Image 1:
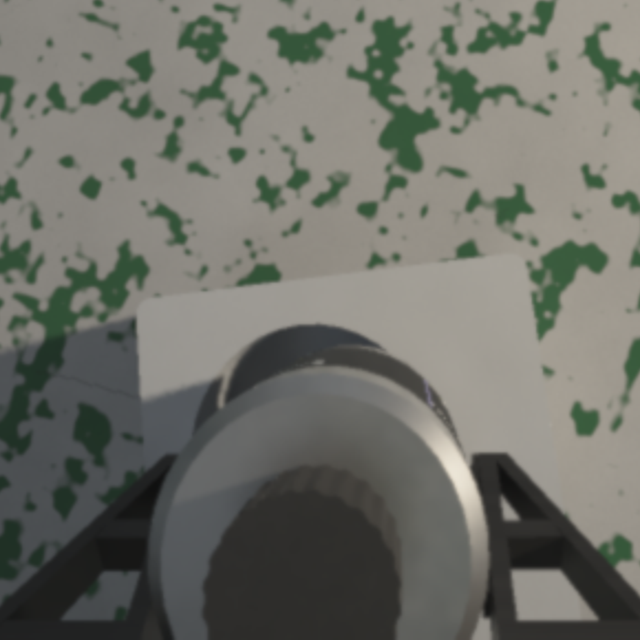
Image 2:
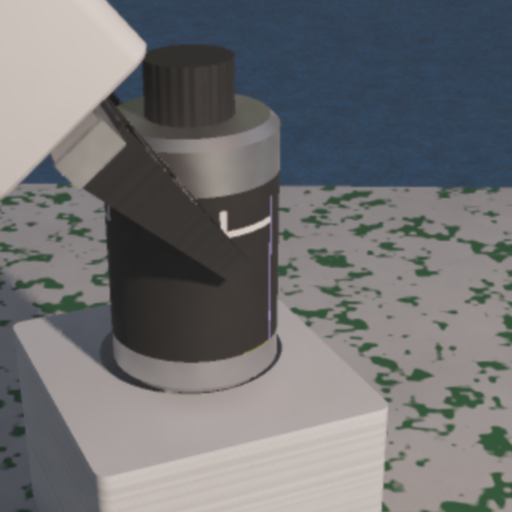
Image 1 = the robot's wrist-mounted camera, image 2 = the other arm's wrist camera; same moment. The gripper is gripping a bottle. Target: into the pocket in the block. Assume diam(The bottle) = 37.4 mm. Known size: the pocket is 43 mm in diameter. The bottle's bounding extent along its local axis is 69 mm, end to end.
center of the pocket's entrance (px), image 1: (311, 448)
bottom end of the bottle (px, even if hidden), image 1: (351, 455)
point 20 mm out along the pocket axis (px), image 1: (296, 473)
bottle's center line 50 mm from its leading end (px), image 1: (322, 538)
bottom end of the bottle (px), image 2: (195, 355)
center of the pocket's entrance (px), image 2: (190, 347)
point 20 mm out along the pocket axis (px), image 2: (187, 270)
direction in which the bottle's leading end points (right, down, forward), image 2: [0.03, 0.87, 0.48]
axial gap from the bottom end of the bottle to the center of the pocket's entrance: 1.8 mm
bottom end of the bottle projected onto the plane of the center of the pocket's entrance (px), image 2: (195, 361)
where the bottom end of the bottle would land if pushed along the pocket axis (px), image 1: (351, 453)

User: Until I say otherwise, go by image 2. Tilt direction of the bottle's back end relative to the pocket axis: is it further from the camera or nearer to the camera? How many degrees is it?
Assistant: 0 degrees

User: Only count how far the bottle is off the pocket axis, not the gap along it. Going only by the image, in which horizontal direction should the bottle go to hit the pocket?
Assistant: Leftward

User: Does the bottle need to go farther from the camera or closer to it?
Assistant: Farther from the camera, by 7.2 mm.

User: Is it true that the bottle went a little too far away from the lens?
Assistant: No
